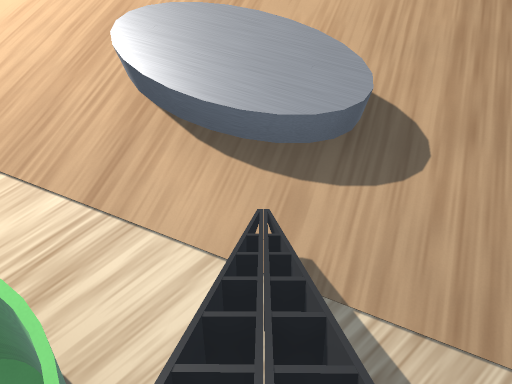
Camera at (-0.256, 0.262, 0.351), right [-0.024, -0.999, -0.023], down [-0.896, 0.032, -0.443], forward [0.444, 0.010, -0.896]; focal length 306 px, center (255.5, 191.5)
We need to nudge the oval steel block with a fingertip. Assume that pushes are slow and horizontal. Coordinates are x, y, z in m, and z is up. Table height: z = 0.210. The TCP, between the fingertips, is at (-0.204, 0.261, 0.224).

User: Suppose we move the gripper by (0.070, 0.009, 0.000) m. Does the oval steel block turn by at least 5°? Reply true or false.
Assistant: false
